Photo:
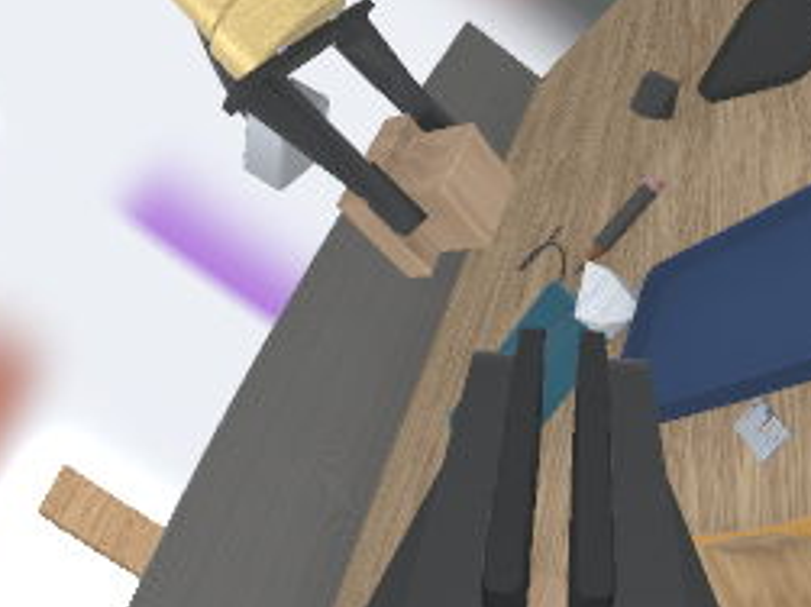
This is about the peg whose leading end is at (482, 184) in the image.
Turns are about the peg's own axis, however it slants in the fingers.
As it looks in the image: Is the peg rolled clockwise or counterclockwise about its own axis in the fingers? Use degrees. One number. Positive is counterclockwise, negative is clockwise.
16
